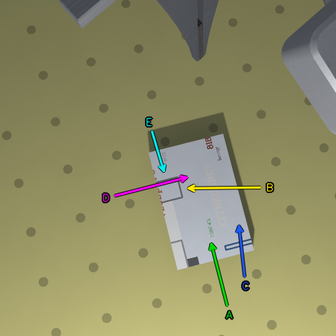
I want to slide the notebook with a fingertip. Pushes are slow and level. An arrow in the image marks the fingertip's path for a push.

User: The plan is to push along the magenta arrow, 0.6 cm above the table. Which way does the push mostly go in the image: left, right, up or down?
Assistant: right

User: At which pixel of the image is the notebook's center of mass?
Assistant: [200, 201]

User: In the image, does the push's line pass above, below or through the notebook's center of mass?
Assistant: Above it

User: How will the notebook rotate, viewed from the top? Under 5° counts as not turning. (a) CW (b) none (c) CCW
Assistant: a
